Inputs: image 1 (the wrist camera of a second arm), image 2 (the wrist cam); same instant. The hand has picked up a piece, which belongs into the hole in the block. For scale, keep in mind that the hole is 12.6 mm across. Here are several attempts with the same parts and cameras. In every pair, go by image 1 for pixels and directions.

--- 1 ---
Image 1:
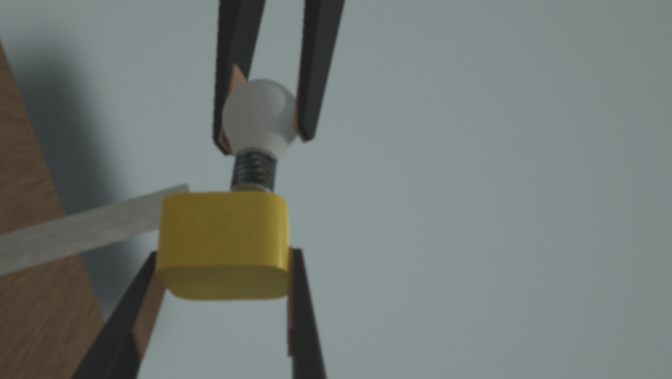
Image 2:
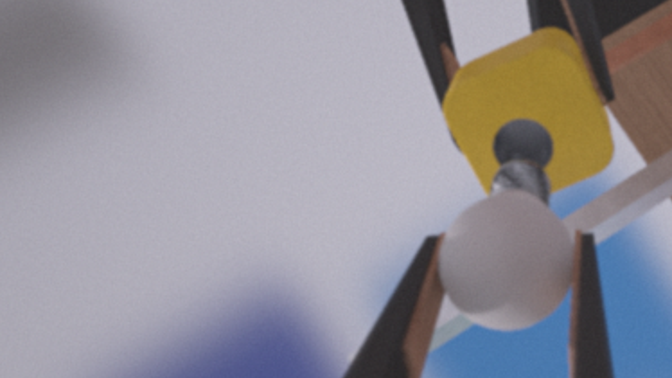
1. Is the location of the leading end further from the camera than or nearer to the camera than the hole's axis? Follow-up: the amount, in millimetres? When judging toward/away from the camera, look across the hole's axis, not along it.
Further, 4 mm
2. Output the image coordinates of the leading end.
(251, 196)
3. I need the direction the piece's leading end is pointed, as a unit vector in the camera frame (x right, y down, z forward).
[-0.08, 0.89, -0.44]
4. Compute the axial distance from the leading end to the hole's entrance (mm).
9 mm

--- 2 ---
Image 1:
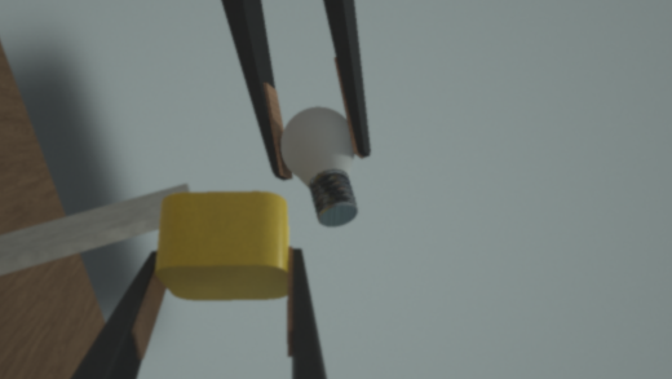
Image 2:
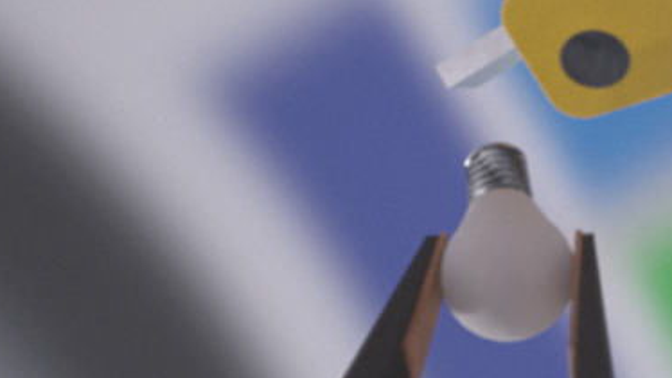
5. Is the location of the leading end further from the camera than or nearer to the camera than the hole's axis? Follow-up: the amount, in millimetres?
Further, 11 mm
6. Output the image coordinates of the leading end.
(338, 216)
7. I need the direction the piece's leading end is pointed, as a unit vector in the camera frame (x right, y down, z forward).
[0.20, 0.84, -0.50]
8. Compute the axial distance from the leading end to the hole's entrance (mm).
6 mm

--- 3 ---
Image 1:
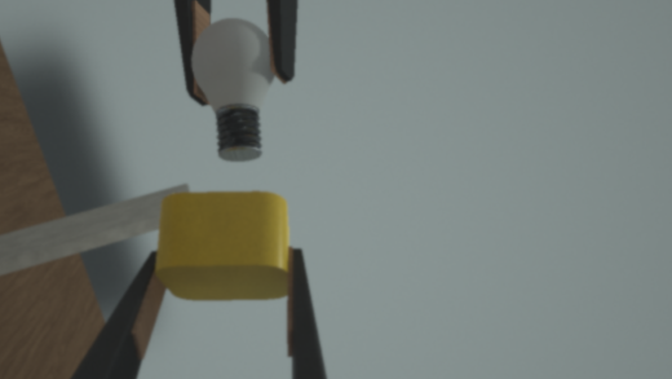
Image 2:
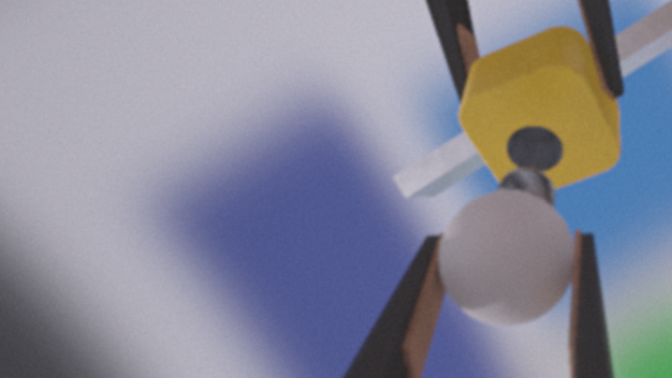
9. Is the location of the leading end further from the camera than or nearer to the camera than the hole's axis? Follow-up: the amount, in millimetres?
Nearer, 2 mm
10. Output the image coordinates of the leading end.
(240, 155)
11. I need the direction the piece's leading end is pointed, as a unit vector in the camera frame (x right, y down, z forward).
[0.08, 0.99, -0.14]
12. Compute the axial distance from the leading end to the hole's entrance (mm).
18 mm

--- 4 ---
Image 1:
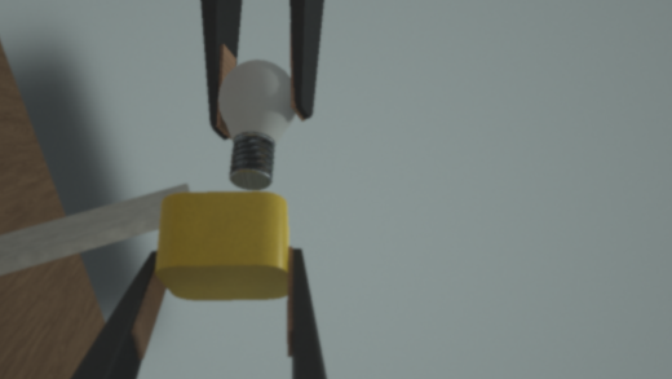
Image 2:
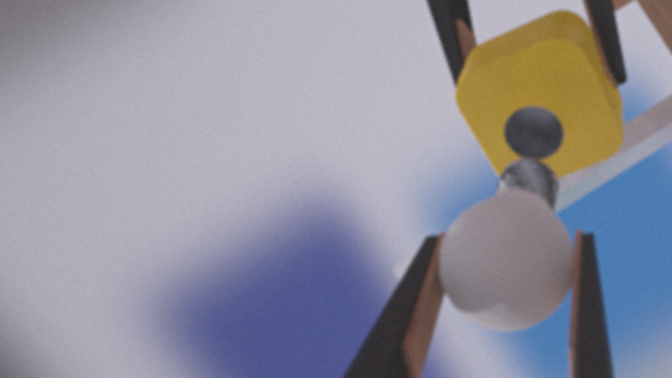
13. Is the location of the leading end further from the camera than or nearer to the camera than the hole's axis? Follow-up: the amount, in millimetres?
Further, 4 mm
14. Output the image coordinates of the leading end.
(250, 181)
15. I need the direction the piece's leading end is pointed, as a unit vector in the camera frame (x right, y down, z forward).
[-0.05, 0.93, -0.37]
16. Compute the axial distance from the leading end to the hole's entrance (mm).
13 mm

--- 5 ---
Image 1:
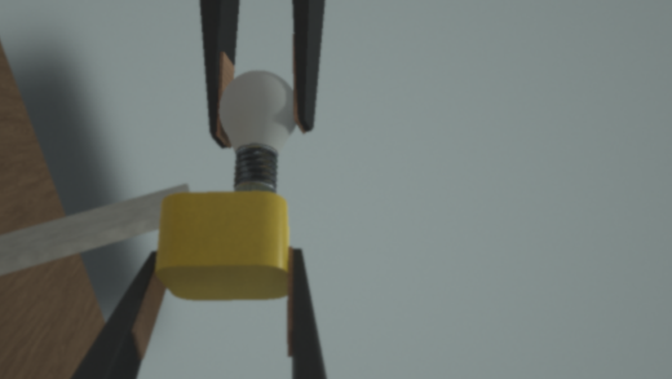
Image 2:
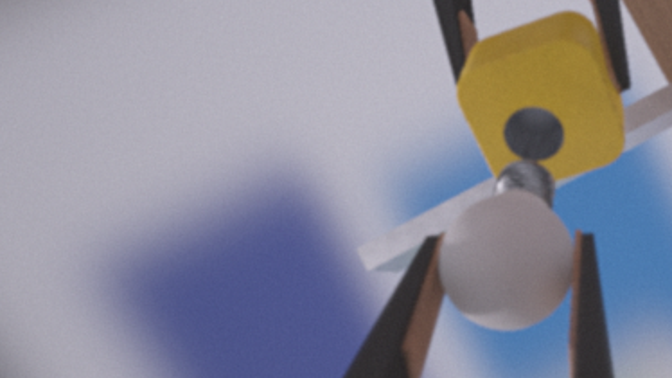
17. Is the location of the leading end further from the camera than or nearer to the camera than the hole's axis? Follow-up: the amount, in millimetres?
Further, 5 mm
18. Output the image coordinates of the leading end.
(254, 193)
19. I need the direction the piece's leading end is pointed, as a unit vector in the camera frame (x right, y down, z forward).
[-0.02, 0.94, -0.35]
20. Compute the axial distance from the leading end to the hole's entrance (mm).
10 mm
